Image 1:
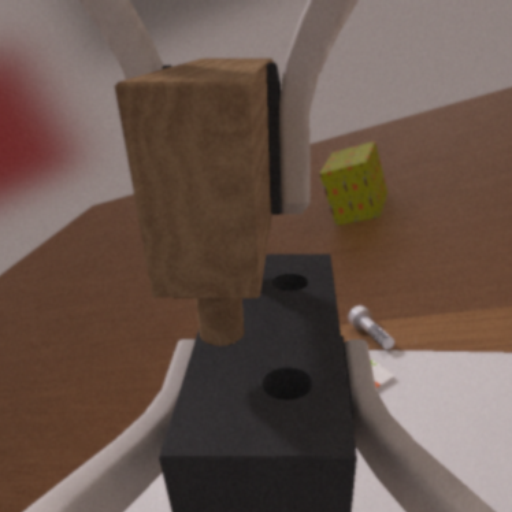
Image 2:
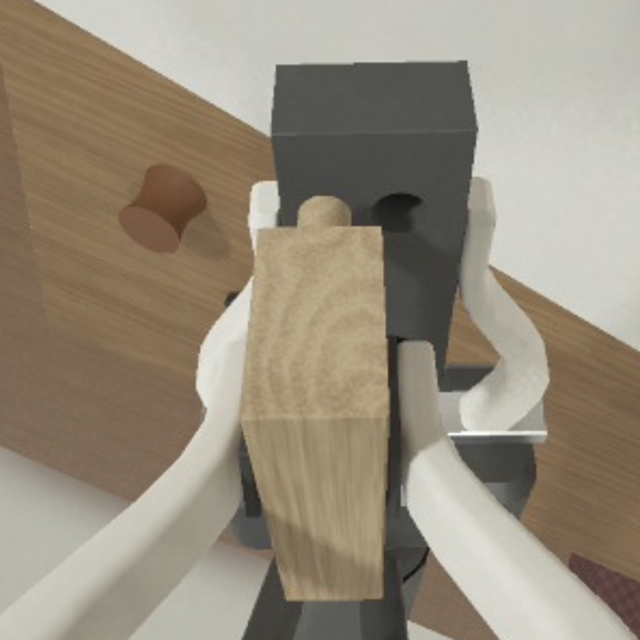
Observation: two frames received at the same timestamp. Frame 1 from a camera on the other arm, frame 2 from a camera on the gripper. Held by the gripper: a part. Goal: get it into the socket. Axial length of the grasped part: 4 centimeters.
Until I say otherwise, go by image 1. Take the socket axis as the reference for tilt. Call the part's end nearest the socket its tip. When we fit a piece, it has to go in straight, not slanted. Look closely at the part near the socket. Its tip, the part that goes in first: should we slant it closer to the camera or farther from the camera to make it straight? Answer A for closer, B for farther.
B

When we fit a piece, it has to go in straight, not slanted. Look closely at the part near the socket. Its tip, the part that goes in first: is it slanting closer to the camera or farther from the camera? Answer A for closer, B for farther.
A

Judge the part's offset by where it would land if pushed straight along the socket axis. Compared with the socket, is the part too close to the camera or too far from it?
Too far

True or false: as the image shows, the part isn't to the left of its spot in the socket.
False
